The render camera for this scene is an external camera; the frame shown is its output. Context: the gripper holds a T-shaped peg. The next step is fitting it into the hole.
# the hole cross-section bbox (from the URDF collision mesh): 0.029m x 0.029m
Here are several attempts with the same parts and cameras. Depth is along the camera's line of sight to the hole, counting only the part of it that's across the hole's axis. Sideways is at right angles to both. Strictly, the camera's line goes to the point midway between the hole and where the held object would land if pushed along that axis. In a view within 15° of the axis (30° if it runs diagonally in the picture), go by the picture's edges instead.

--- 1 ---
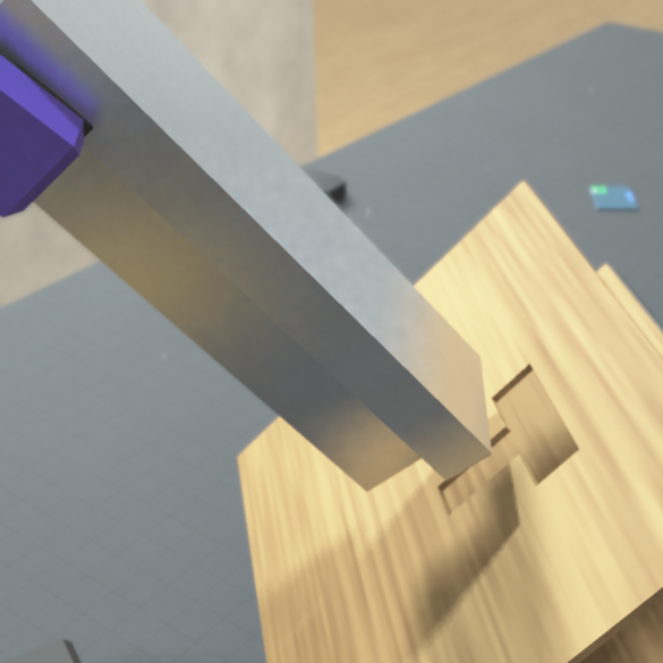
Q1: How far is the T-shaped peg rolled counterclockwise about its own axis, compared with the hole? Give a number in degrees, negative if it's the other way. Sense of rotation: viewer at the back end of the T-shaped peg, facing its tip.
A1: -11

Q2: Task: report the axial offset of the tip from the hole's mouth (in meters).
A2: 0.0128

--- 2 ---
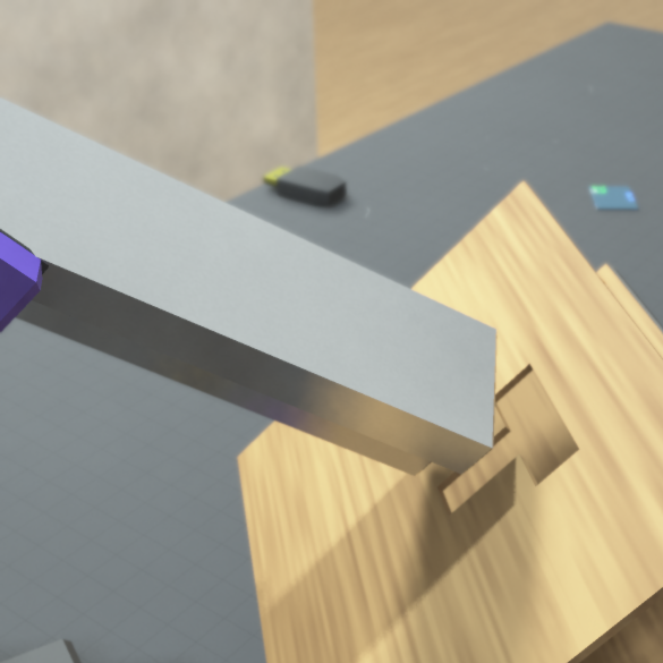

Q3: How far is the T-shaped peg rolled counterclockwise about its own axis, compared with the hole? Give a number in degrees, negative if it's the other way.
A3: -24

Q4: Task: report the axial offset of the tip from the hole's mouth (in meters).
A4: 0.0067

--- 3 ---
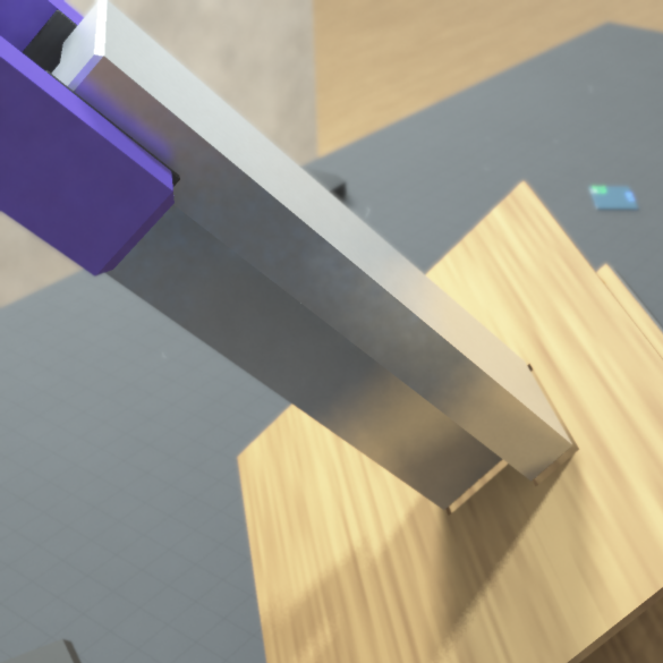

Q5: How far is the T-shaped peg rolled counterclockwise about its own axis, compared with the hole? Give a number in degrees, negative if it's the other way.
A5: 0

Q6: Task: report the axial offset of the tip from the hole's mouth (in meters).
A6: 0.0007

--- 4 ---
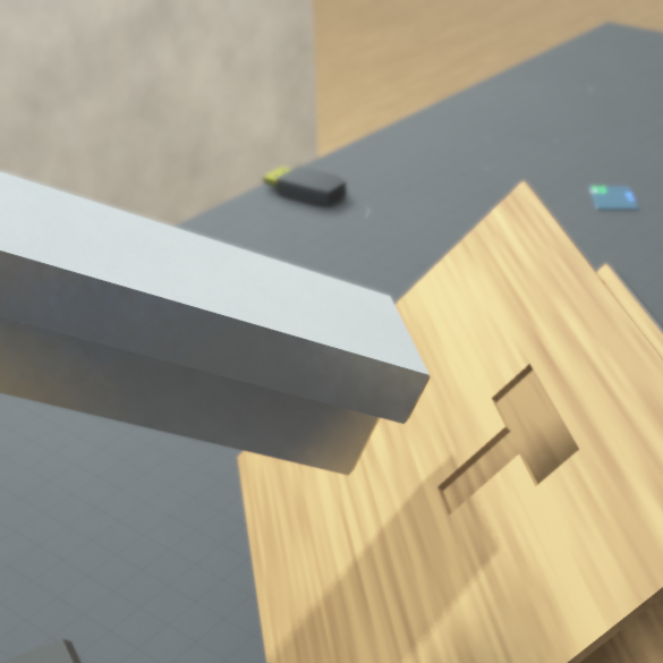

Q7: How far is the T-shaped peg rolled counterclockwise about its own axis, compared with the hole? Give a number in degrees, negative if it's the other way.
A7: 2

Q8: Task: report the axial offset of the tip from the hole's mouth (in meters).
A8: 0.0270

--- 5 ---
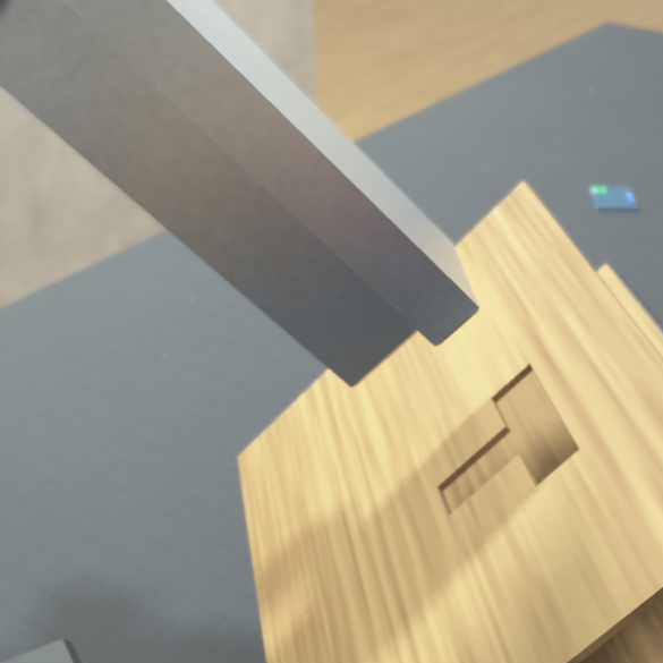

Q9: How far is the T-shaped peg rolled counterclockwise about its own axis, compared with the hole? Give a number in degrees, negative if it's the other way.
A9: -1

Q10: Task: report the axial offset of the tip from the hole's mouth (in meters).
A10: 0.0301

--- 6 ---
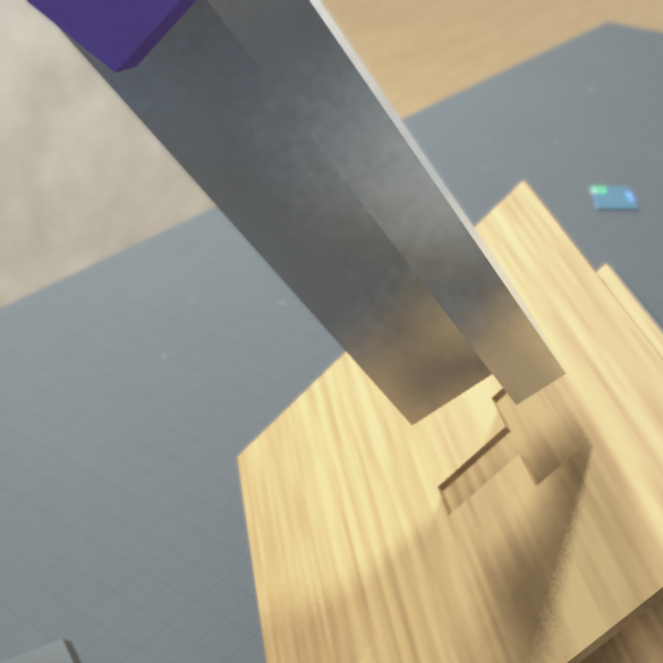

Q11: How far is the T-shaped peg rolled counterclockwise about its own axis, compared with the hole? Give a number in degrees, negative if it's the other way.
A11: -1

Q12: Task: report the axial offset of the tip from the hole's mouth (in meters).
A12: 0.0170
